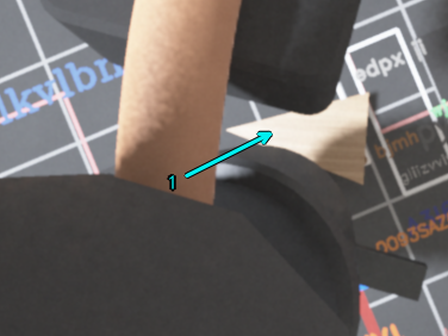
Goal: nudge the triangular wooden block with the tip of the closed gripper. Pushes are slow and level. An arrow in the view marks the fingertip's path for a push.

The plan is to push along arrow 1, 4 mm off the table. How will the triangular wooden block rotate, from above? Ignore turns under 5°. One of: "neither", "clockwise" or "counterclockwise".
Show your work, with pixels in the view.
The push goes from [186, 175] to [269, 133].
In the view, it goes mostly right.
The center of mass is at [319, 135].
The push's line passes above the center of mass.
Pushing right, above the center of mass, turns it clockwise.
Answer: clockwise
